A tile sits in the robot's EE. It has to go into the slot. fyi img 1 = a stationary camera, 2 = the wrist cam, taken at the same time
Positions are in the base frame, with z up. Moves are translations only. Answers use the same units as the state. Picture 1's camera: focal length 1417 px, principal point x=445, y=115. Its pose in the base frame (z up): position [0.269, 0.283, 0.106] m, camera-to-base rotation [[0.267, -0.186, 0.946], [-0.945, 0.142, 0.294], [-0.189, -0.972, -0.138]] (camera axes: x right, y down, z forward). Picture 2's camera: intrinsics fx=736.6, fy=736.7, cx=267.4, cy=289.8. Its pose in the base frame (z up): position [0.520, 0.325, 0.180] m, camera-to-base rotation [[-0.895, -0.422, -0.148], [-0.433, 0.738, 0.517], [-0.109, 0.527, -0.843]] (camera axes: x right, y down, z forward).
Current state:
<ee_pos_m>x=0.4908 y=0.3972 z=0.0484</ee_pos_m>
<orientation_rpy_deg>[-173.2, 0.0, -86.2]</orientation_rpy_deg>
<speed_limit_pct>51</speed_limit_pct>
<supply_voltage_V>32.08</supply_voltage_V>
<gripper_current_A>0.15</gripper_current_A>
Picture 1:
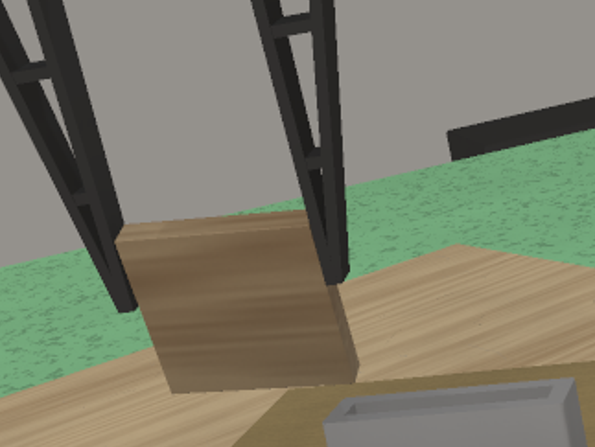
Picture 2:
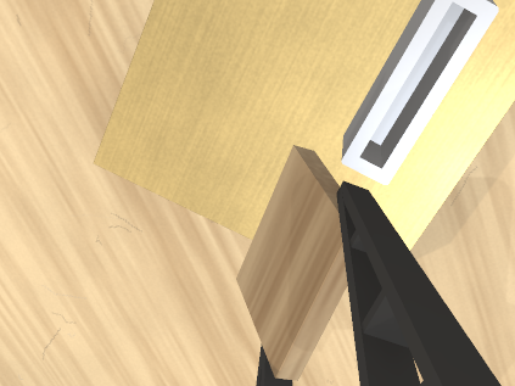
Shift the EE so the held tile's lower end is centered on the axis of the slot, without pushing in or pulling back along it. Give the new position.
x=0.4775 y=0.3579 z=0.0484
